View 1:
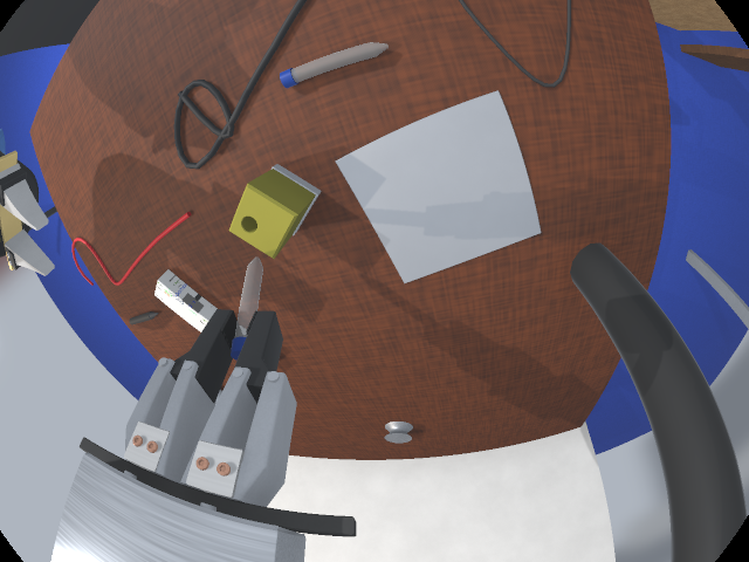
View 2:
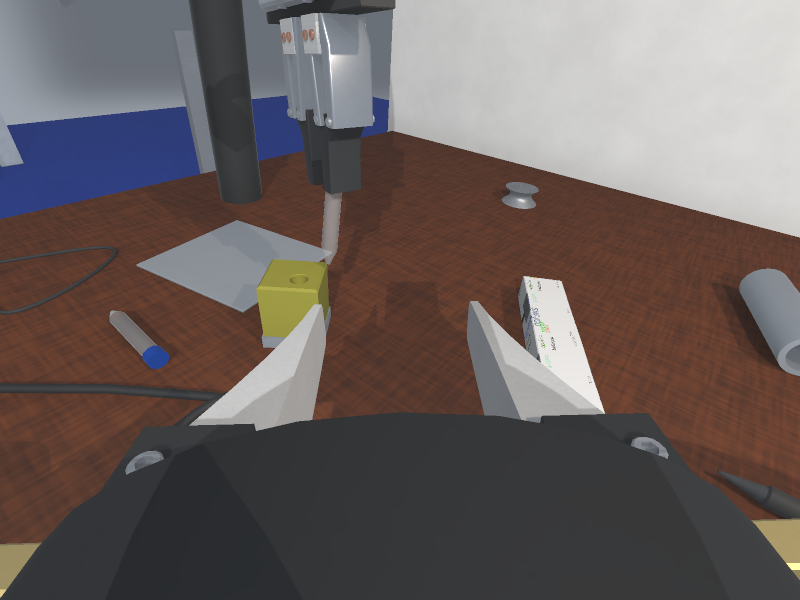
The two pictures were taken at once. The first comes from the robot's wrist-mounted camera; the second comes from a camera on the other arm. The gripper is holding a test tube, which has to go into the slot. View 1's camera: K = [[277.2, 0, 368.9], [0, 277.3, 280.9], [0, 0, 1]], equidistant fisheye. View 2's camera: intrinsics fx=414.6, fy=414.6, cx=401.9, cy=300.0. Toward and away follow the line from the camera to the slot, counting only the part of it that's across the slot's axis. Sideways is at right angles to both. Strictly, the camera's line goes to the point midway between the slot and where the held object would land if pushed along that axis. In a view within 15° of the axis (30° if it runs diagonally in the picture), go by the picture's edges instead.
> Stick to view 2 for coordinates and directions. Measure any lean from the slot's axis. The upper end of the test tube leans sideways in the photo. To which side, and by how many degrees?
Right, 7°
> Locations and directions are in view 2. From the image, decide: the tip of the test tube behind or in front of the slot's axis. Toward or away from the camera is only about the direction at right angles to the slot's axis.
Behind
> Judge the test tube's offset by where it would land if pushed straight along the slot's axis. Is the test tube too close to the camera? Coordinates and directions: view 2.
No.
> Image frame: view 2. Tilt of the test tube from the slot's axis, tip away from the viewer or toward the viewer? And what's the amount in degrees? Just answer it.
18° toward
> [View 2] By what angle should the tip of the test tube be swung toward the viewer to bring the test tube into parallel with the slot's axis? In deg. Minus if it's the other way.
-18
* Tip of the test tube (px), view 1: (257, 258)
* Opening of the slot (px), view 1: (249, 224)
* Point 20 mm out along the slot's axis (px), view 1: (233, 239)
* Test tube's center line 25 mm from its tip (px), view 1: (251, 287)
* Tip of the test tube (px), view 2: (328, 263)
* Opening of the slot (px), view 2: (298, 278)
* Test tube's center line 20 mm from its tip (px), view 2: (330, 233)
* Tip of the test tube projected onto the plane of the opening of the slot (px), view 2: (328, 268)
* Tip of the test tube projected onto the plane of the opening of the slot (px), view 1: (259, 255)
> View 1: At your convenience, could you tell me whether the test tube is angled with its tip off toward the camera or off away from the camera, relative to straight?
Away
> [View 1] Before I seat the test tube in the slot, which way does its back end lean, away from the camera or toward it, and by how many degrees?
Toward the camera, by 2 degrees.
